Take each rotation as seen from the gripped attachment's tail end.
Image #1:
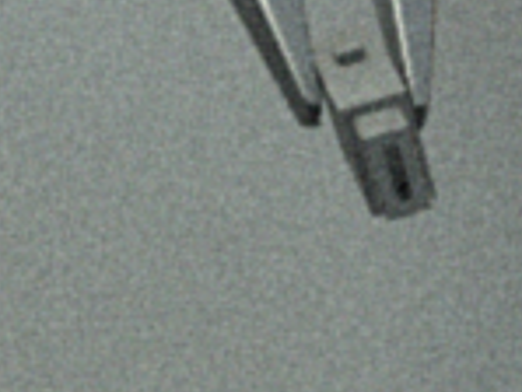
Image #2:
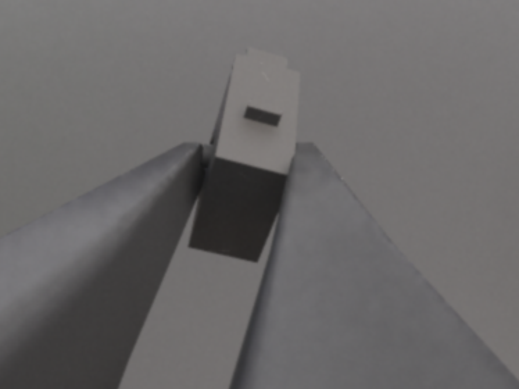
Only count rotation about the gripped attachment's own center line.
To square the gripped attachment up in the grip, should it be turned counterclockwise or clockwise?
counterclockwise
